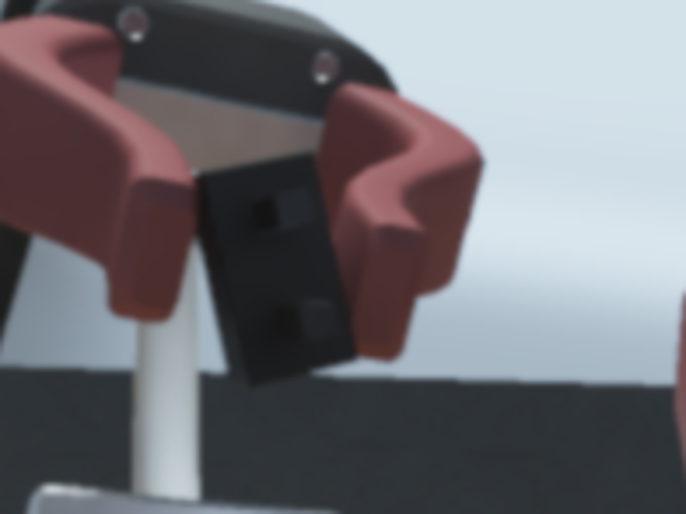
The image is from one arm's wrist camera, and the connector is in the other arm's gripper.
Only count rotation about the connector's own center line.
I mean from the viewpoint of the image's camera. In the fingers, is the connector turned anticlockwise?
yes
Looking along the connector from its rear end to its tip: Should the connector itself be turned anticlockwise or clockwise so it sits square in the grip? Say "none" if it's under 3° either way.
anticlockwise
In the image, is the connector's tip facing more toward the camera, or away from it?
toward
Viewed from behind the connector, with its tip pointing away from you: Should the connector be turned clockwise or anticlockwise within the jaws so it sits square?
anticlockwise
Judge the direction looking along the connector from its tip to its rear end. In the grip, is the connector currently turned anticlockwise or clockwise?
anticlockwise
